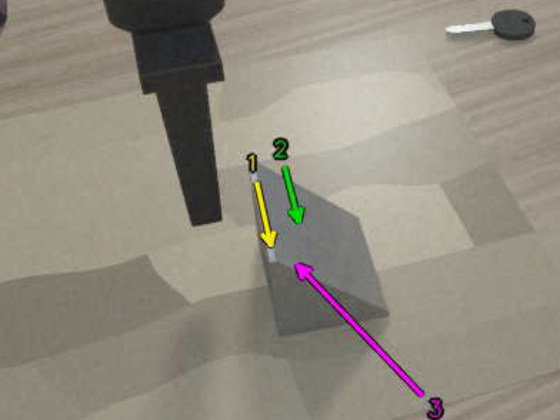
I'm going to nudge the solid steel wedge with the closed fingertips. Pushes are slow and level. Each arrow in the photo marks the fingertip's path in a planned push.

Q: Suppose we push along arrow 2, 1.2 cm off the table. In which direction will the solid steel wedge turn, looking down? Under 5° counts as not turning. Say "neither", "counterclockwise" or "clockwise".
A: neither
